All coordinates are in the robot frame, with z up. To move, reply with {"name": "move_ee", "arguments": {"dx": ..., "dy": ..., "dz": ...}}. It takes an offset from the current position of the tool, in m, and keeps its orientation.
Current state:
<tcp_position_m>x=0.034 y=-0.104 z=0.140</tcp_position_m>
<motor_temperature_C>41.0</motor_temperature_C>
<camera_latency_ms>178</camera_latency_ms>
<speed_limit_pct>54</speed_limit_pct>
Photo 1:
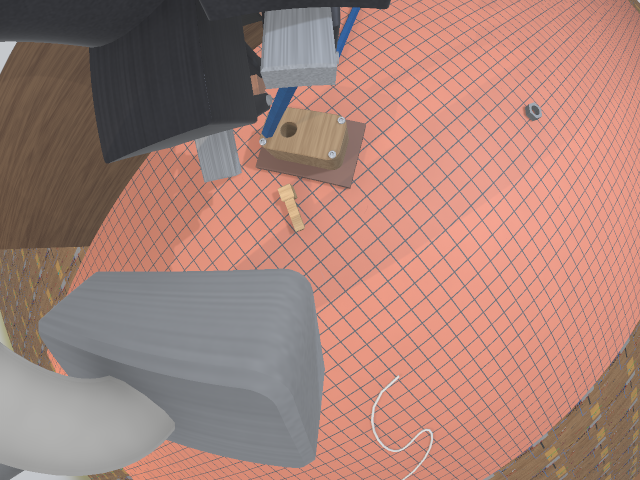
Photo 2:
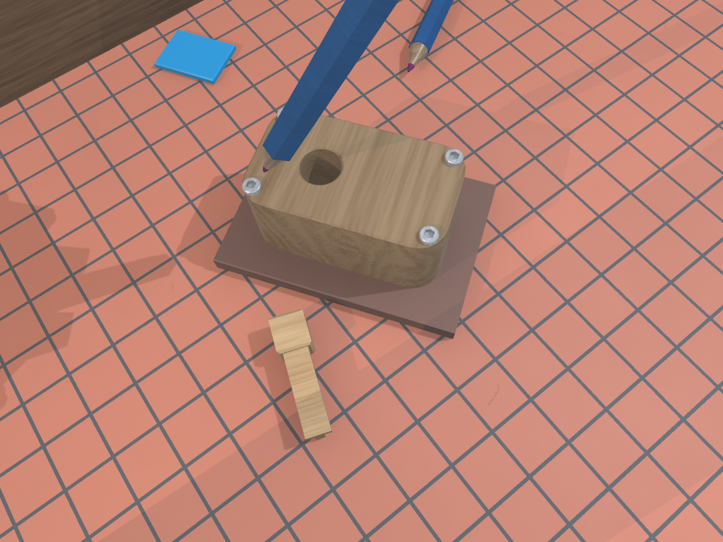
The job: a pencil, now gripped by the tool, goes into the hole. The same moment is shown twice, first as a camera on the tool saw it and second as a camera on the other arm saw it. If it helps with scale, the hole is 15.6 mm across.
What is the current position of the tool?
x=0.034 y=-0.104 z=0.140

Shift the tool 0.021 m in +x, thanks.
{"name": "move_ee", "arguments": {"dx": 0.021, "dy": 0.000, "dz": 0.000}}

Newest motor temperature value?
41.0 C
